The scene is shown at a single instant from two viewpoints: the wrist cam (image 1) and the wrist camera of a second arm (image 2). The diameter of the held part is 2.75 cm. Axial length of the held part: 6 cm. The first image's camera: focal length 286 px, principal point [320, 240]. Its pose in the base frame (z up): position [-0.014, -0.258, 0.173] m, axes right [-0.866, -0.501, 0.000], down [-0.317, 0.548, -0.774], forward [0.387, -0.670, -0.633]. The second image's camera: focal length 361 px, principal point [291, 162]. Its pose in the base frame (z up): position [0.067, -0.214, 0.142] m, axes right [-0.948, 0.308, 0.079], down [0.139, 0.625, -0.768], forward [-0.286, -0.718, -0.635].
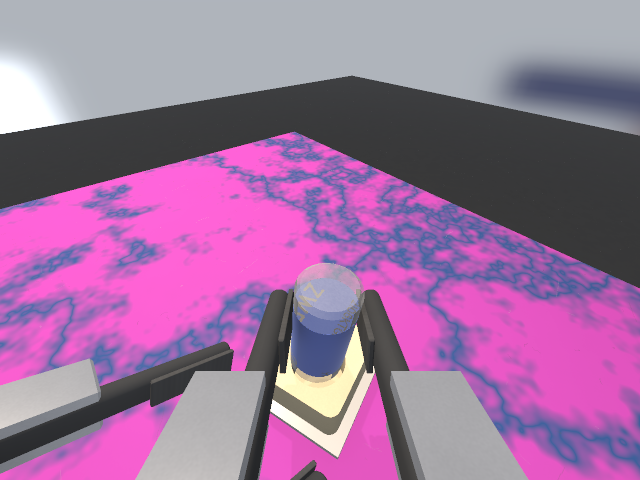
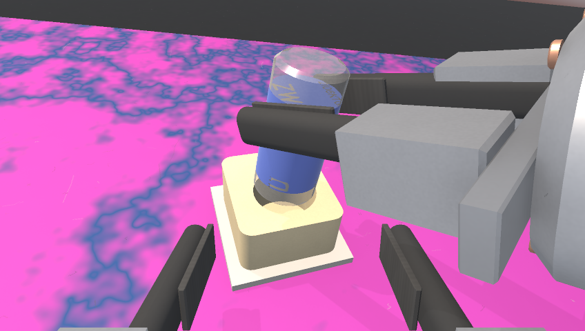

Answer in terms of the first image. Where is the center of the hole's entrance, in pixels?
[318, 359]
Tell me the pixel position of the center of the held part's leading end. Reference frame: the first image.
[316, 357]
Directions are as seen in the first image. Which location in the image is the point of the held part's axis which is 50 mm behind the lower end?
[327, 300]
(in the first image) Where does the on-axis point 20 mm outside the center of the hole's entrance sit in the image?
[318, 338]
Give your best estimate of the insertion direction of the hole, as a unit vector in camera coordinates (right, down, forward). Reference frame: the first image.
[0.00, 0.77, 0.63]
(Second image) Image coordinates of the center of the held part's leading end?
[283, 187]
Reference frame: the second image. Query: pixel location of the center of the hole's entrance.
[284, 190]
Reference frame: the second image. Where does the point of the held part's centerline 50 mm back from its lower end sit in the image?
[307, 86]
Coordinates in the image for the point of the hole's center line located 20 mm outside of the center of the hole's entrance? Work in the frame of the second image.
[288, 156]
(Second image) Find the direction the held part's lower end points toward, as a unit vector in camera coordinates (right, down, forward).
[-0.19, 0.78, 0.60]
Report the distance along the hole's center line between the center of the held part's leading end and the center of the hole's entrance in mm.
2.7 mm
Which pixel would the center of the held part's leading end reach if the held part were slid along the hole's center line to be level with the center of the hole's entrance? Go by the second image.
[283, 191]
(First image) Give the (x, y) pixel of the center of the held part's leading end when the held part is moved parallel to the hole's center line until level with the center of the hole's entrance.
[316, 359]
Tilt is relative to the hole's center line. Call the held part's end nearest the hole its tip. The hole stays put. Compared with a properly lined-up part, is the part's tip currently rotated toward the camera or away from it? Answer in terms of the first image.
The tip is rotated 3° away from the camera.
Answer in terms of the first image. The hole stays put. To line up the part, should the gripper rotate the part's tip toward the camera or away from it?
Rotate the tip 3° toward the camera.
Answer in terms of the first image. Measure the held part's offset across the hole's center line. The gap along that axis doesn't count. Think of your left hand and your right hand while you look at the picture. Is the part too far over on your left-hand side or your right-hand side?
It's too far over on the left-hand side.
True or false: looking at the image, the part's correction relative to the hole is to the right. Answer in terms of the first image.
True
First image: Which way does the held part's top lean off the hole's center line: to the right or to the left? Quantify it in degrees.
Right, 6 degrees
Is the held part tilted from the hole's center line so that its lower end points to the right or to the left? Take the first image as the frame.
Left
